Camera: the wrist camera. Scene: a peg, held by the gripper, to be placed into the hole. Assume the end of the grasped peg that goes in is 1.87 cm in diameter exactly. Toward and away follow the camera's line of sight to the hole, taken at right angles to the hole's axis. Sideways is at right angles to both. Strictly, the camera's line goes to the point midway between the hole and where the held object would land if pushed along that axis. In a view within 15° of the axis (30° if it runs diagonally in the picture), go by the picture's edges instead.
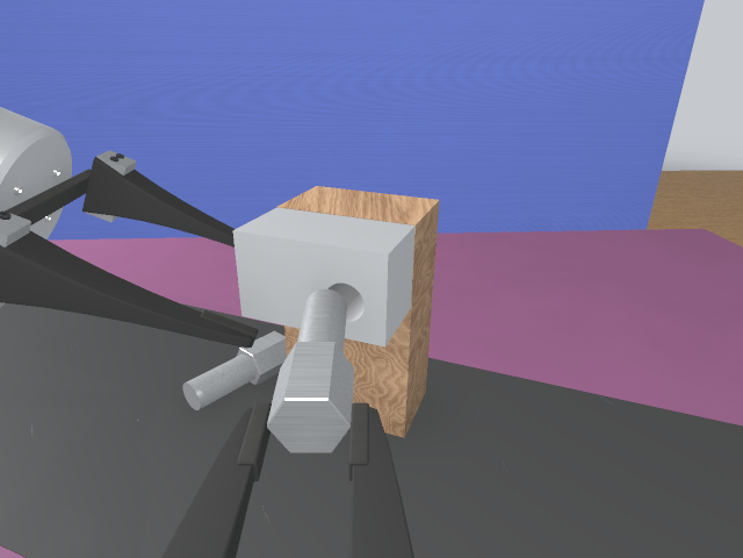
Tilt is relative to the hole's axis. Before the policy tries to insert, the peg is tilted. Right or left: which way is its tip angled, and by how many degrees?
Left, 19 degrees

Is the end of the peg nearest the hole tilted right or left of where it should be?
left

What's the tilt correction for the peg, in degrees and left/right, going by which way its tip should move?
19° right

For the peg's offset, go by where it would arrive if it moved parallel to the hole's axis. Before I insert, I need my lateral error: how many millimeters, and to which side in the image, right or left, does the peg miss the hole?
4 mm, left

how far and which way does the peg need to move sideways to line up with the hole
4 mm right

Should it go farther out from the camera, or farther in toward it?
Farther in toward the camera, 6 mm.

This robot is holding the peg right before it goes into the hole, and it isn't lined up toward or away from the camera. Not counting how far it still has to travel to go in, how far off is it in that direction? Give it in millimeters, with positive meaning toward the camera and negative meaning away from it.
-6 mm
